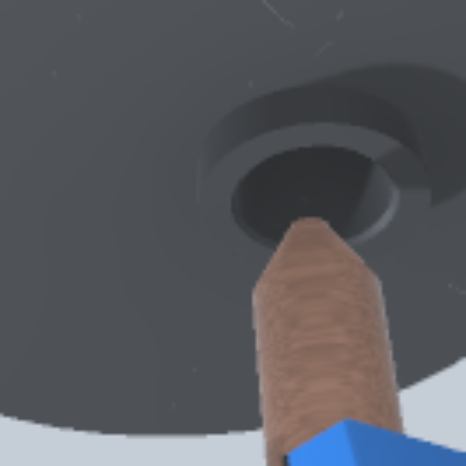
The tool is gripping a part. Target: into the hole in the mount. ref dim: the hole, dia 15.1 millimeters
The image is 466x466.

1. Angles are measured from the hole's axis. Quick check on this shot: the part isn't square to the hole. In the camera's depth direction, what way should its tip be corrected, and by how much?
Away from the camera, 4.3°
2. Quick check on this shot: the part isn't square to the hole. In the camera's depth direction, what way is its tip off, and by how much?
Toward the camera, 4.3°
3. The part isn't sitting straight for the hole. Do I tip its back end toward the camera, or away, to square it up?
Toward
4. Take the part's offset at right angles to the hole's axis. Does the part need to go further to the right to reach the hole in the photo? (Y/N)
Y
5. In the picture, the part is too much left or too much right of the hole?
Too much left
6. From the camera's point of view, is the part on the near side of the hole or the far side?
The near side.
